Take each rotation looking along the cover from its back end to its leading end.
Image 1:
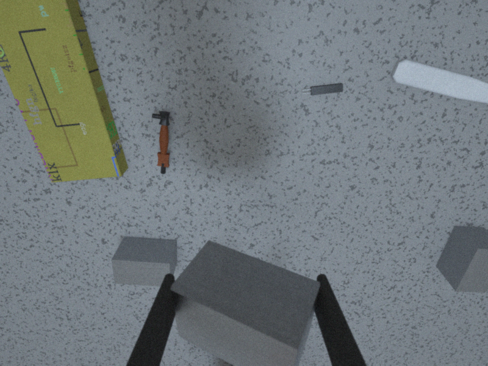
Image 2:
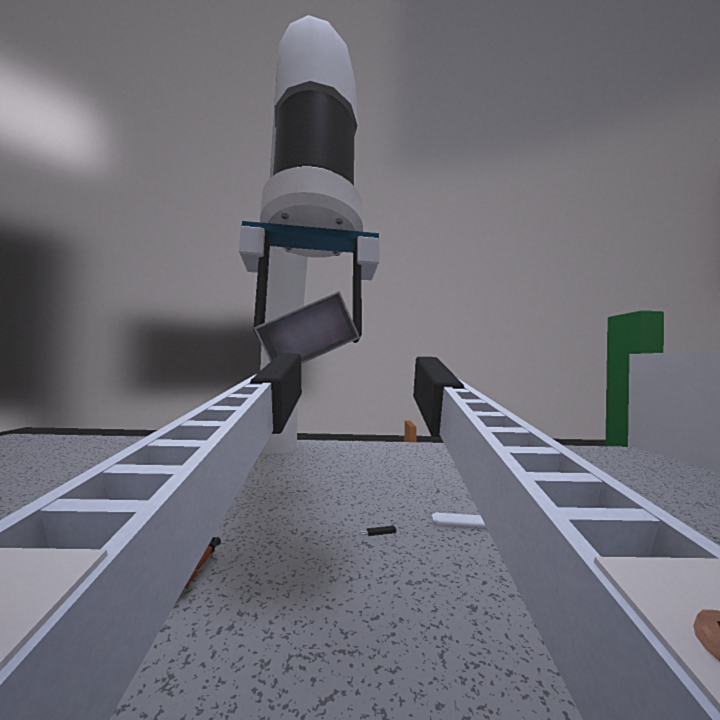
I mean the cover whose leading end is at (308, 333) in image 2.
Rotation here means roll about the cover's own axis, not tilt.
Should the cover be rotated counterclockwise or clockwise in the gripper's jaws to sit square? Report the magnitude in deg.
26.4 degrees counterclockwise
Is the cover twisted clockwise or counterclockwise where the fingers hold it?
clockwise
